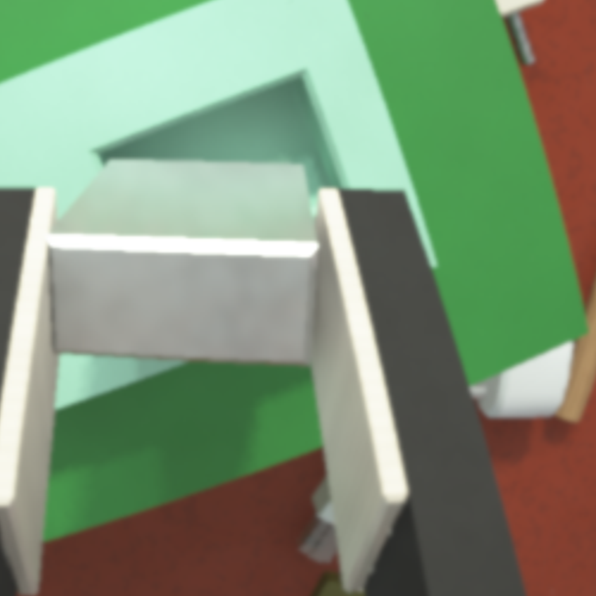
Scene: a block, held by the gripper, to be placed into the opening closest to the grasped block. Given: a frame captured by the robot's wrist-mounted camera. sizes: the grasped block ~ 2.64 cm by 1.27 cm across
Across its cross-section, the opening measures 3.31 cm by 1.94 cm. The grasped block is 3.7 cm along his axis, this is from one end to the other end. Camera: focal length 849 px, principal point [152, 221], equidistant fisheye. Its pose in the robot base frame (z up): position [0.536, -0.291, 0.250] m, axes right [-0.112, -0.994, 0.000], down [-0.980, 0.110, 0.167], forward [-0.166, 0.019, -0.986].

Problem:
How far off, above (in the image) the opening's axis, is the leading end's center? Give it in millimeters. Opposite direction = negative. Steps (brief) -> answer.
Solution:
Leading end at [206, 205], opening at [223, 175]
Gap along the axis ≈ 10.1 mm
Pushed straight in, it lands at [201, 195]
Its miss has a component of 20.3 px toward the bottom of the picture
Scale that way ≈ 6.61 px/mm
Offset = 20.3 / 6.61 = 3.1 mm
Answer: -3.1
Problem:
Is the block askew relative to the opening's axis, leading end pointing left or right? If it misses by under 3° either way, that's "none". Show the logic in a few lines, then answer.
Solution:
Leading end at [206, 205]
30 mm back along its center line: [185, 279]
If it were straight, that would be at [223, 248]
The difference has a component of 37.7 px left
At about 9.56 px/mm, that's 37.7 / 9.56 = 3.9 mm
Its rear end leans asin(3.9 / 30) = 7° that way, so its leading end points right
Answer: Right
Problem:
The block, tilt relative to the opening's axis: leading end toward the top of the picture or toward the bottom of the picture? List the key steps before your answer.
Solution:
Leading end at [206, 205]
30 mm back along its center line: [185, 279]
If it were straight, that would be at [223, 248]
The difference has a component of 32.1 px toward the bottom of the picture
At about 9.35 px/mm, that's 32.1 / 9.35 = 3.4 mm
Its rear end leans asin(3.4 / 30) = 7° that way, so its leading end points toward the top of the picture
Answer: Up
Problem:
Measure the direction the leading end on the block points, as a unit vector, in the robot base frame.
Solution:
[0.10, -0.14, -0.98]
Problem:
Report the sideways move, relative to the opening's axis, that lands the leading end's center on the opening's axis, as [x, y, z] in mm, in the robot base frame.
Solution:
[2.7, -3.6, 0.0]
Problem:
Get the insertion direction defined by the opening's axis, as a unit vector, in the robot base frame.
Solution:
[0.00, 0.00, -1.00]
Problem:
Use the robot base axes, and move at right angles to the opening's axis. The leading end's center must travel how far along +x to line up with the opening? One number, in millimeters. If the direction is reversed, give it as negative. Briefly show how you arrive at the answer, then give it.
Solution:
Move right ≈ 3.2 mm, along [-0.11, -0.99, 0.00]
Move toward the bottom of the picture ≈ -3.1 mm, along [-0.99, 0.11, 0.00]
x: 3.2 × -0.11 + -3.1 × -0.99 = 2.7 mm
Answer: 2.7
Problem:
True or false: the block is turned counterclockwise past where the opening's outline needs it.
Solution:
False
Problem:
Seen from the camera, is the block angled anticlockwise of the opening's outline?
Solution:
No
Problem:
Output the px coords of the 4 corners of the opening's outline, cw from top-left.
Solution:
[97, 154], [303, 75], [346, 195], [144, 272]
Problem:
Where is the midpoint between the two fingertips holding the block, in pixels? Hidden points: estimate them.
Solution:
[185, 247]
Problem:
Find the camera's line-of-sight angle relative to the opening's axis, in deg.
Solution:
8
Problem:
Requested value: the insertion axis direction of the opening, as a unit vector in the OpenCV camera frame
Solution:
[0.00, -0.17, 0.99]
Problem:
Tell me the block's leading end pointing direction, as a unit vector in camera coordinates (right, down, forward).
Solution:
[0.13, -0.28, 0.95]
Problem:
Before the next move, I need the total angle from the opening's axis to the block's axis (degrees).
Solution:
10
